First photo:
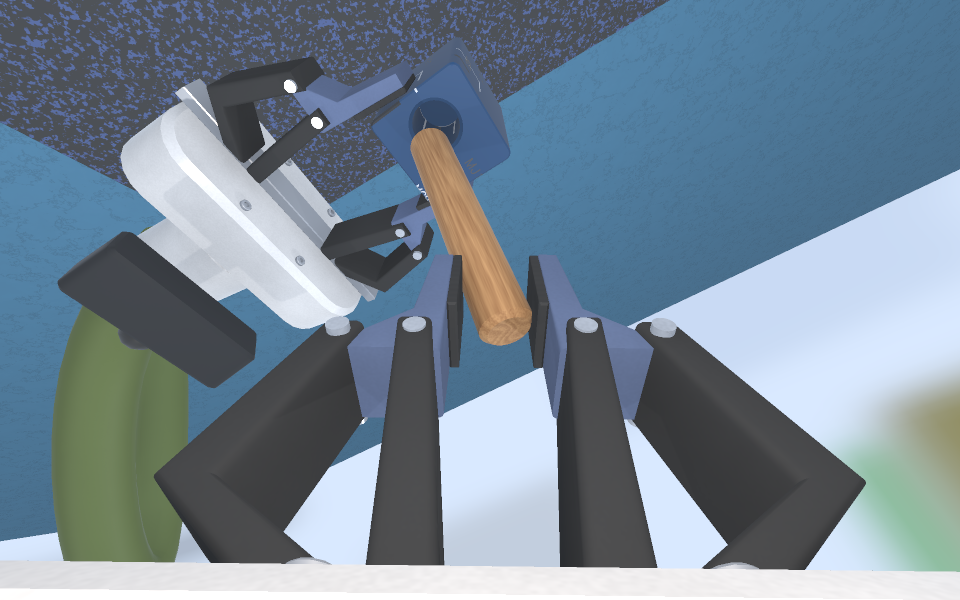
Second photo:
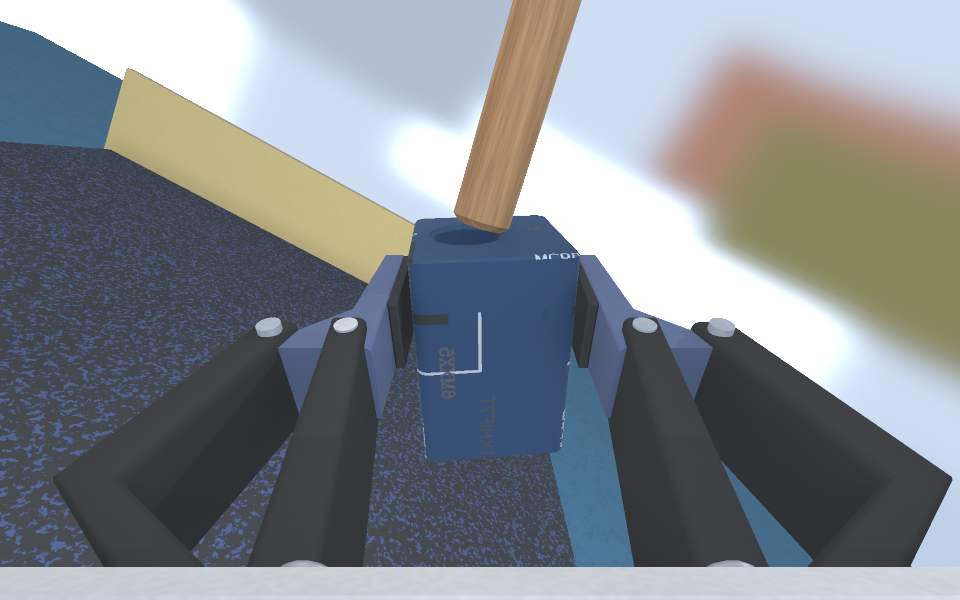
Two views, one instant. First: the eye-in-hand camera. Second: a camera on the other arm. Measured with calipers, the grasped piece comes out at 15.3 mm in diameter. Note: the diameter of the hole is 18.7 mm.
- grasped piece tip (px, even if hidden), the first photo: (428, 144)
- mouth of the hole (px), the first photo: (435, 126)
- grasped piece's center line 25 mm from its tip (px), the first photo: (444, 180)
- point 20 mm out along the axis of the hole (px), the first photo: (432, 144)
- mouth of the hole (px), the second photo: (466, 233)
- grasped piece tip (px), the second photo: (479, 226)
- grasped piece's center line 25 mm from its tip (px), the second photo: (508, 129)
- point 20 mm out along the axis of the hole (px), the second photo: (464, 158)
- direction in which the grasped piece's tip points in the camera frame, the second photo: [-0.29, 0.92, 0.25]
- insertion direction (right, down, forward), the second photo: [0.01, 0.91, 0.42]
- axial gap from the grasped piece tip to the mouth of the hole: 3.4 mm
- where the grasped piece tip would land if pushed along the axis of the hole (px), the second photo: (479, 238)
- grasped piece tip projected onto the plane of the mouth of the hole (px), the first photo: (429, 141)

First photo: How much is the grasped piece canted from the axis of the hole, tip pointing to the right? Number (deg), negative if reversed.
-19

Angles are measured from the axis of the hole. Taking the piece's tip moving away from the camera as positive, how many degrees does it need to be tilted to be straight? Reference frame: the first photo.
7°

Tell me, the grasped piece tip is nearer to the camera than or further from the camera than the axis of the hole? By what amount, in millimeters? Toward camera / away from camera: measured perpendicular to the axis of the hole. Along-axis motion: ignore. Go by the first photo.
further, 6.3 mm
